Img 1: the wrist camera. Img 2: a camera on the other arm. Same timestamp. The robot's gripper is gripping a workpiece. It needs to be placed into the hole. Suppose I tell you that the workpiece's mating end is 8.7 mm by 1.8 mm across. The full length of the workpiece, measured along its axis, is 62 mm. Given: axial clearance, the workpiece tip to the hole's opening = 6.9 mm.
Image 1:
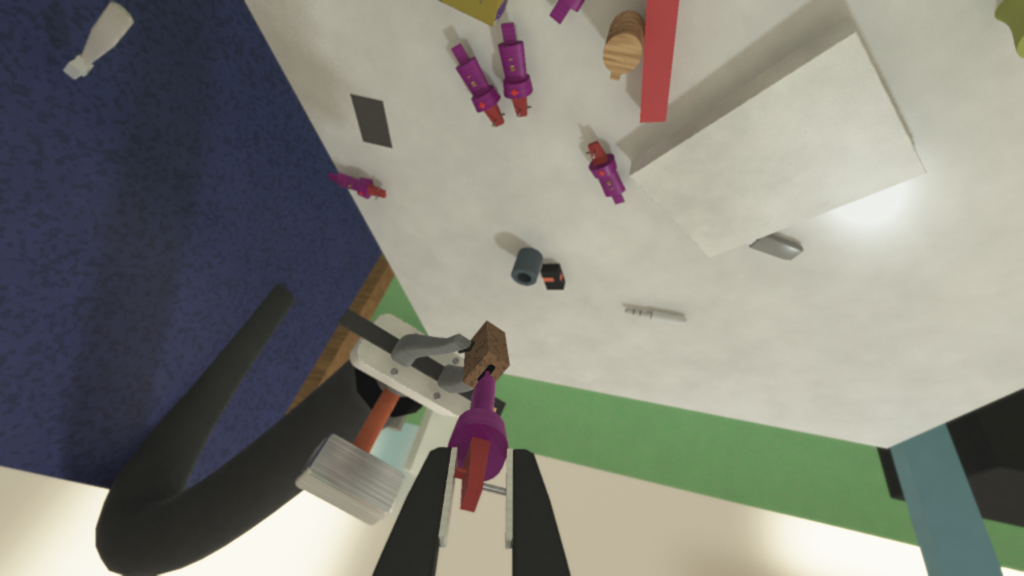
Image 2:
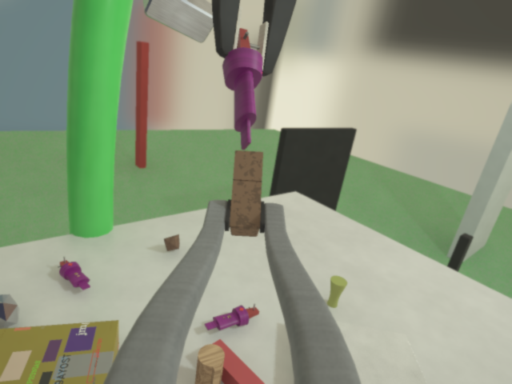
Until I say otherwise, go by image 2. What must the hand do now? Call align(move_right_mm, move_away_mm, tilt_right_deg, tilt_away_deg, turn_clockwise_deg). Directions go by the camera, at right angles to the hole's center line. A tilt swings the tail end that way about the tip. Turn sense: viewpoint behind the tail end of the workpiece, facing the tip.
align(1.5, -0.9, 6, 0, 20)
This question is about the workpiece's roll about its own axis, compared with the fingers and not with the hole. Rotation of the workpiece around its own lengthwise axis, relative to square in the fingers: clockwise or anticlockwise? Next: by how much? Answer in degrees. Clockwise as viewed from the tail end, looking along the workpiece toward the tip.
clockwise, 15 degrees
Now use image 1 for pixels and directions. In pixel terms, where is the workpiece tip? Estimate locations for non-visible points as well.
(485, 379)
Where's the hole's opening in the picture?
(486, 373)
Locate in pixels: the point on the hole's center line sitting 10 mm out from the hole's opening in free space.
(486, 387)
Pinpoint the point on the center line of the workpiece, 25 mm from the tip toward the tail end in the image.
(480, 416)
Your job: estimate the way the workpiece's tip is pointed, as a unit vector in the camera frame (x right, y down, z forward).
[-0.01, -0.29, 0.96]
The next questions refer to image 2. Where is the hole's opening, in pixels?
(248, 159)
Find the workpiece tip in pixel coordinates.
(246, 146)
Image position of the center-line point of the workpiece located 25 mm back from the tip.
(243, 97)
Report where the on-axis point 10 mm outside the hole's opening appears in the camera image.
(249, 139)
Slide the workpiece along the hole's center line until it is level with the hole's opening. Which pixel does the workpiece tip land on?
(245, 160)
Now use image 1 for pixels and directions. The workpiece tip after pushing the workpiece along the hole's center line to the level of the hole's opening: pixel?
(484, 370)
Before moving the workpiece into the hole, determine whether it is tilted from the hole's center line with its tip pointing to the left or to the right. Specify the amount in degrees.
right, 4 degrees
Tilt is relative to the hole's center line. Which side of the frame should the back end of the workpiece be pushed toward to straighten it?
Right
